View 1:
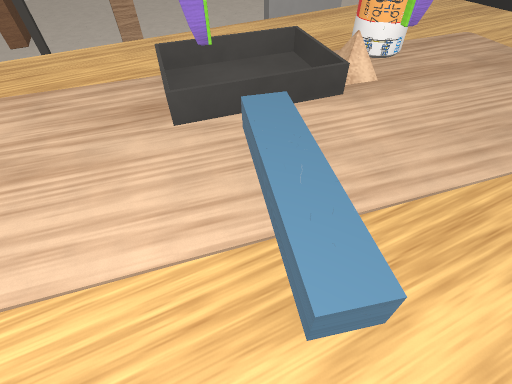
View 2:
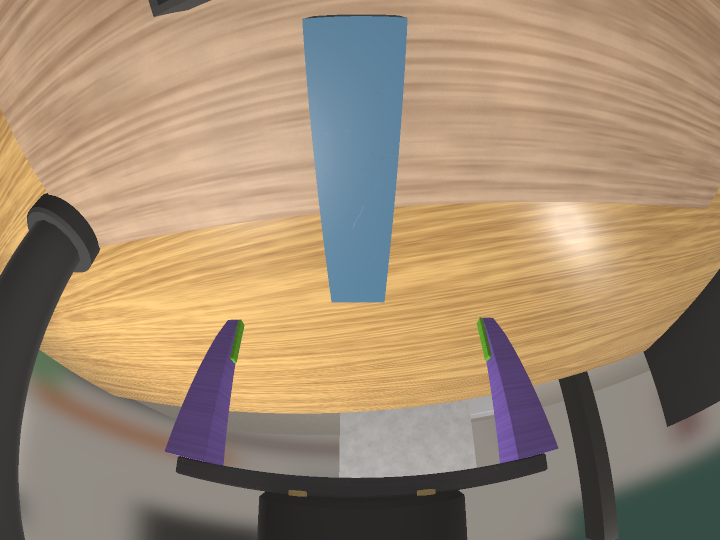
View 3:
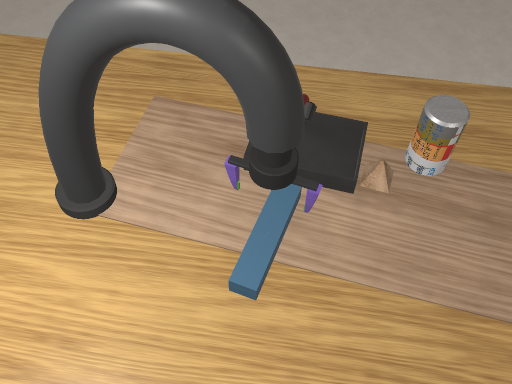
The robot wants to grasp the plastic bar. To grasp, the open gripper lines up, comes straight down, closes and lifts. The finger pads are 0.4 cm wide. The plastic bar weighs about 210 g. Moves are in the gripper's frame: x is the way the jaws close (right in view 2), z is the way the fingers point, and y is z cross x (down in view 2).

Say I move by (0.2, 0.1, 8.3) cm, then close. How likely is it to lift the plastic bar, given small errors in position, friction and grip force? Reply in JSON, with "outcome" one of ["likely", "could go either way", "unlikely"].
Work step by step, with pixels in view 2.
Open fingertips: (282, 194) and (442, 193)
Their height above the table: 2.1 cm
Way in: clear.
The fingers overlap it by 0.9 cm from their tips.
Width at the pads: 3.9 cm
Once gripped, the pads press on it head-on.
Weight: about 210 g
Center of mass: (356, 186), 0.1 cm horizontally from the middle of where it's gripped
The pads can hold that.
Answer: {"outcome": "likely"}
